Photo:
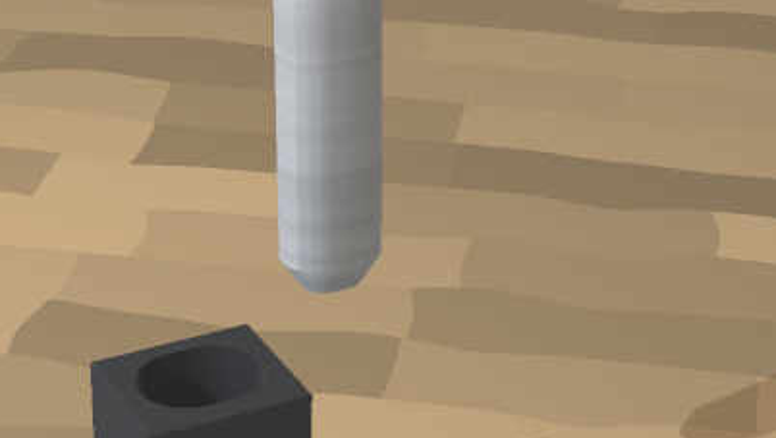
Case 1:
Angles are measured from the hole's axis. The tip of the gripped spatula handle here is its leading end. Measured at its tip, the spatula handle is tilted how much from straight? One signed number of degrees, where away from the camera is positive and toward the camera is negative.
-2°

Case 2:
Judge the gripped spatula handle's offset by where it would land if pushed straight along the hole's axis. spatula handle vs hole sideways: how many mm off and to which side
16 mm, right

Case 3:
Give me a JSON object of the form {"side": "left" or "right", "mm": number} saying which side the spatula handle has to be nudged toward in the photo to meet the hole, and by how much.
{"side": "left", "mm": 16}

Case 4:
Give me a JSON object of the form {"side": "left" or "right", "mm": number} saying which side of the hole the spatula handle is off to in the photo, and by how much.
{"side": "right", "mm": 16}

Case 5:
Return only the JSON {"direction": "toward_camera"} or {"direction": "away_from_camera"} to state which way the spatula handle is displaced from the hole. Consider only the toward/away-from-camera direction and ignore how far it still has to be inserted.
{"direction": "away_from_camera"}

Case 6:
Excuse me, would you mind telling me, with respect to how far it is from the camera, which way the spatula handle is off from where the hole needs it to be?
Too far from the camera
